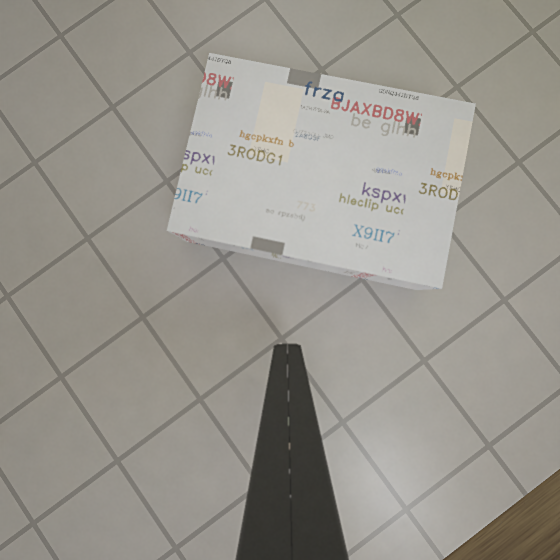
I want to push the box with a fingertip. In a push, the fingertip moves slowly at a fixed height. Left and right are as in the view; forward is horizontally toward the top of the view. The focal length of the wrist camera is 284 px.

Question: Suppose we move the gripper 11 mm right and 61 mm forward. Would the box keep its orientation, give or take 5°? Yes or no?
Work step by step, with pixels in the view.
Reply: The push goes from (287, 351) to (313, 196).
In the view, it goes mostly up.
The center of mass is at (318, 178). Projected to the push's height, it's at (319, 174).
The push's line passes through the center of mass.
Pushing up, through the center of mass, slides it with almost no turn.
Answer: Yes

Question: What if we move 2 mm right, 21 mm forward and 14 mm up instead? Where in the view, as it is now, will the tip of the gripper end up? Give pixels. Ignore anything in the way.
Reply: (292, 296)

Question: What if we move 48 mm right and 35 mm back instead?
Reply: (414, 445)

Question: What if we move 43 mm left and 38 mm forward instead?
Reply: (178, 253)

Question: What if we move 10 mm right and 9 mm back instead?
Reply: (313, 374)
